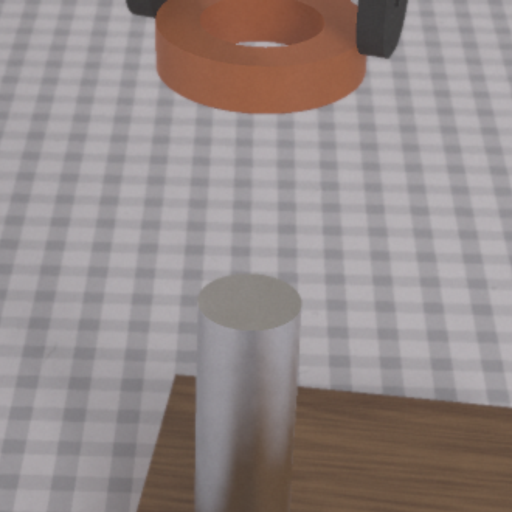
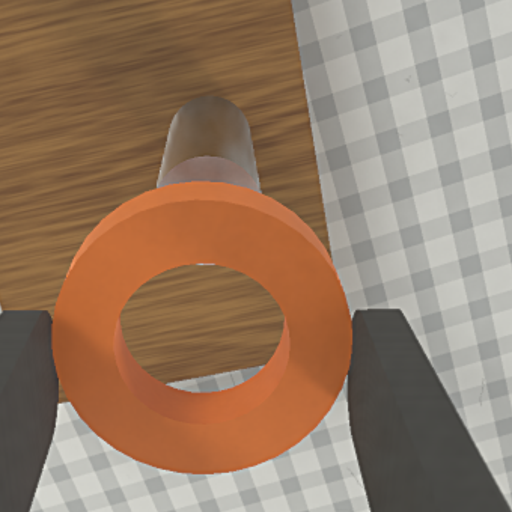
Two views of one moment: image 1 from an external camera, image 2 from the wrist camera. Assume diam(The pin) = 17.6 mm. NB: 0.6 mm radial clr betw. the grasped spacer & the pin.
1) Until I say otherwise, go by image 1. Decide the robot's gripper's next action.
It's lined up and straight, so guide it straight on.
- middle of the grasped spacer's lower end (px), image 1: (260, 67)
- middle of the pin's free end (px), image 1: (249, 301)
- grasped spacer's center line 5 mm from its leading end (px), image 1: (261, 37)
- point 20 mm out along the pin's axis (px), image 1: (253, 197)
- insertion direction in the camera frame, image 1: [-0.03, 0.81, 0.58]
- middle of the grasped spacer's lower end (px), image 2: (202, 319)
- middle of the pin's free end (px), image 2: (207, 212)
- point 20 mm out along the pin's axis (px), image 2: (206, 252)
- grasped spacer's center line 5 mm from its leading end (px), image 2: (201, 337)
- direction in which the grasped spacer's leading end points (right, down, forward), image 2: [0.01, -0.45, 0.90]
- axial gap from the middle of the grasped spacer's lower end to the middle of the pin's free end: 42.6 mm
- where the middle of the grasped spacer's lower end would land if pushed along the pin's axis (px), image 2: (205, 214)
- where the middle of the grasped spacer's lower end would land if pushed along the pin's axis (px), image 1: (252, 300)
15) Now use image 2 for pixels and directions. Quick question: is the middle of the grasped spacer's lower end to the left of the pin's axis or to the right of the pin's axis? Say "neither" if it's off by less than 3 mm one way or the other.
neither
